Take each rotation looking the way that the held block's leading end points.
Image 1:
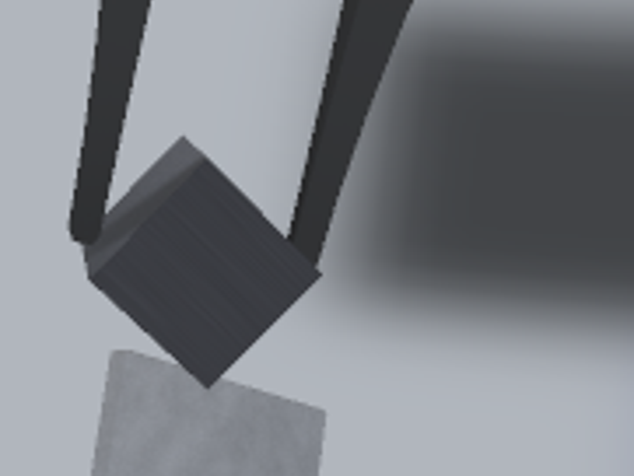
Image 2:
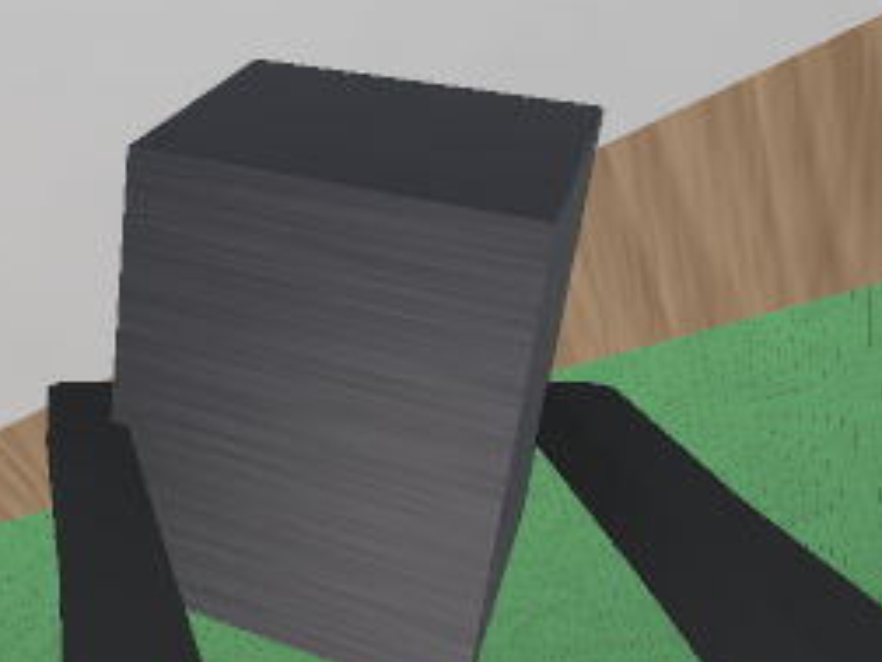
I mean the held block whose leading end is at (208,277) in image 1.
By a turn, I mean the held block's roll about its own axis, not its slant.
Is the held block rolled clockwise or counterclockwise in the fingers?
counterclockwise
